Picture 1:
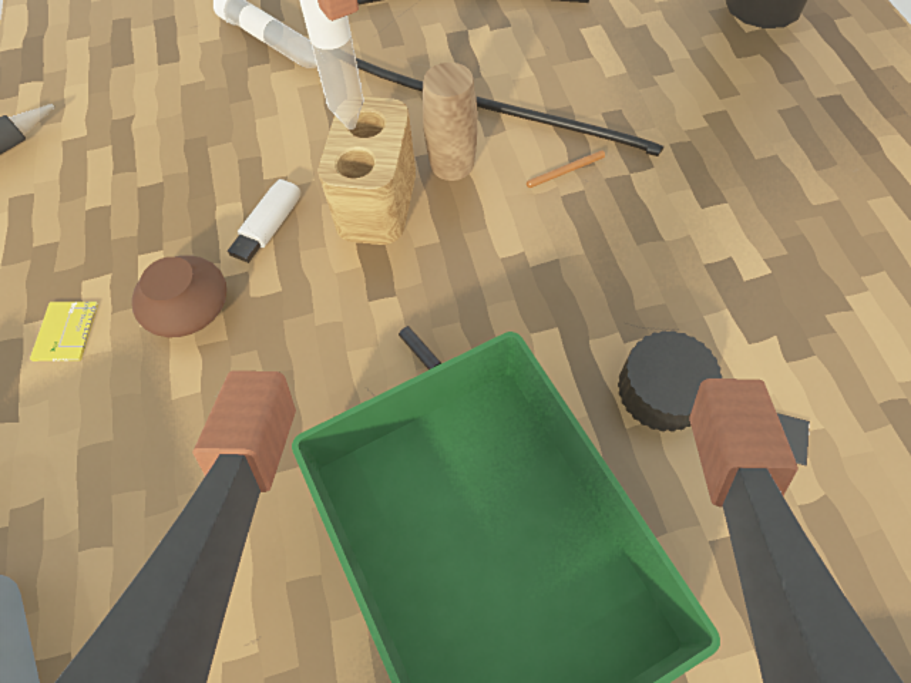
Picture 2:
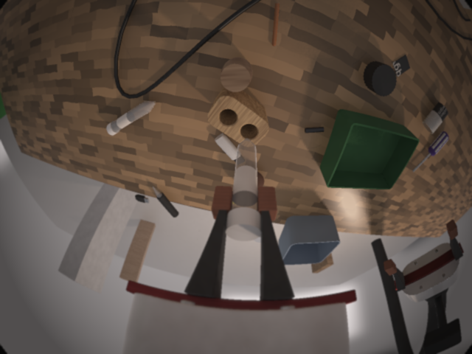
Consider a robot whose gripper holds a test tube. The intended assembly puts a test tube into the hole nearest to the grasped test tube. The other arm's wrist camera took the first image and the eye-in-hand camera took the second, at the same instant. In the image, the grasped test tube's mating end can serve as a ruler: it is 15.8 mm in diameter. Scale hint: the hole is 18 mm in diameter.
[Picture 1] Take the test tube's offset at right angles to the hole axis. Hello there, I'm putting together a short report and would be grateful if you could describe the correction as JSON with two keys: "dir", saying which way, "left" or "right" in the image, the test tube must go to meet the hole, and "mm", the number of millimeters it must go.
{"dir": "left", "mm": 2}
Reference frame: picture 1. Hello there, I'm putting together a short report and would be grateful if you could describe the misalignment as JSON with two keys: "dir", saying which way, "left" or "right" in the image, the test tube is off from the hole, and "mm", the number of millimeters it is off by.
{"dir": "right", "mm": 2}
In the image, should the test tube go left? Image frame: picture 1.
Yes
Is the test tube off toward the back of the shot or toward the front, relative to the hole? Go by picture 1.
Toward the back
